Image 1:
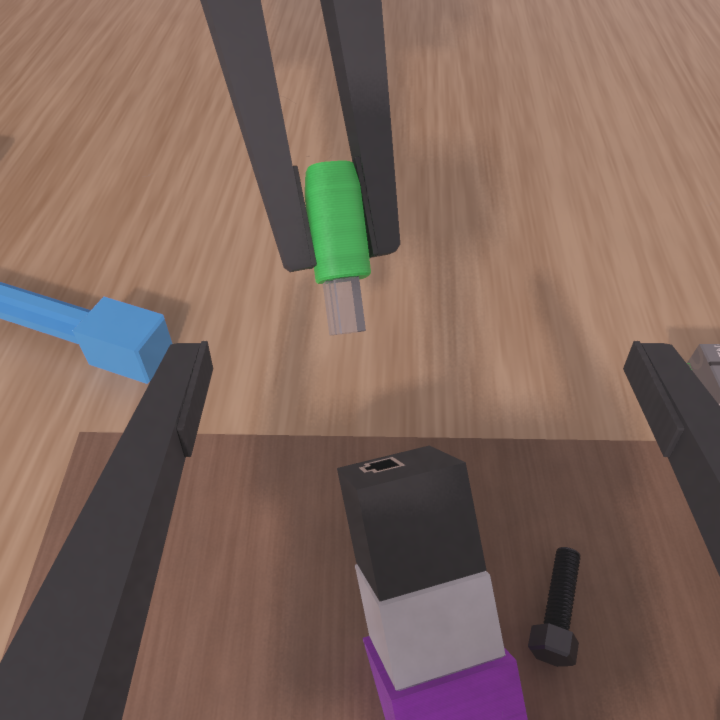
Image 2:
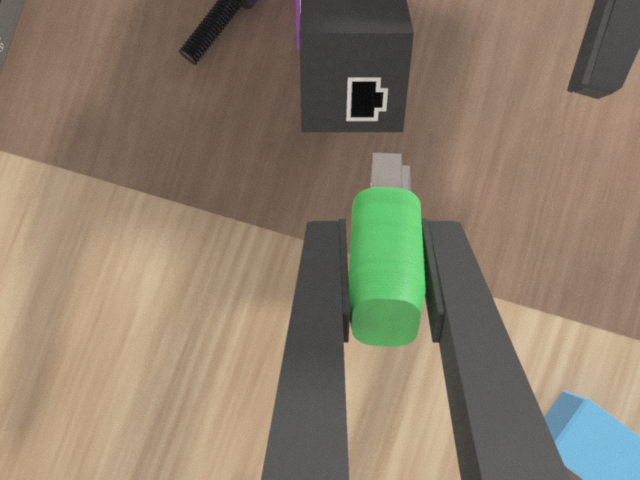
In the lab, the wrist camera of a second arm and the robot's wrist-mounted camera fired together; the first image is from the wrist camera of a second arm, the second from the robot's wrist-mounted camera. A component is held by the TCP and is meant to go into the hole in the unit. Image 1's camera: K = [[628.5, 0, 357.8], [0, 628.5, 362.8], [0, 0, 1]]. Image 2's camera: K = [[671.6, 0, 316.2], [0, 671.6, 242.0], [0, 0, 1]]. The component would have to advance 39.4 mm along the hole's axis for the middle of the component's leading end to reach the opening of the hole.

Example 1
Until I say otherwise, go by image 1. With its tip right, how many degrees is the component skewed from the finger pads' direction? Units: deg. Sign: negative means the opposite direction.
-4

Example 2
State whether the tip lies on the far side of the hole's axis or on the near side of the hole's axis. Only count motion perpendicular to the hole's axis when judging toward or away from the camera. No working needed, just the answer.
Near side

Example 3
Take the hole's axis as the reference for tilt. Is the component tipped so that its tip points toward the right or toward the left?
Its tip points toward the left.

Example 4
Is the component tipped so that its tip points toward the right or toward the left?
Its tip points toward the left.

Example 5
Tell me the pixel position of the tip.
(350, 333)

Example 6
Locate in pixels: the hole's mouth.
(383, 464)

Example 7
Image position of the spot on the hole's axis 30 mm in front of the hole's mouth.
(363, 363)

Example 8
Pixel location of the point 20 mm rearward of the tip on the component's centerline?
(340, 261)

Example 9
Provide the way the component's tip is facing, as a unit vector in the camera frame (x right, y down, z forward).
[0.13, 0.99, 0.04]

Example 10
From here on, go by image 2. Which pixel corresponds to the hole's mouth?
(363, 99)

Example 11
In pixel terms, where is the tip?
(385, 172)

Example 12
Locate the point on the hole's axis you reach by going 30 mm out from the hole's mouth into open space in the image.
(369, 164)

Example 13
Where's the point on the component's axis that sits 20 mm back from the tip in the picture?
(385, 230)

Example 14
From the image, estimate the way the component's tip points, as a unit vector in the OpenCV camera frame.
[0.07, -0.69, 0.72]

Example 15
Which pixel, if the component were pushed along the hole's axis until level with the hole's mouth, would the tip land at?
(374, 84)

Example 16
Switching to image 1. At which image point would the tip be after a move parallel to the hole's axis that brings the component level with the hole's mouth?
(377, 470)
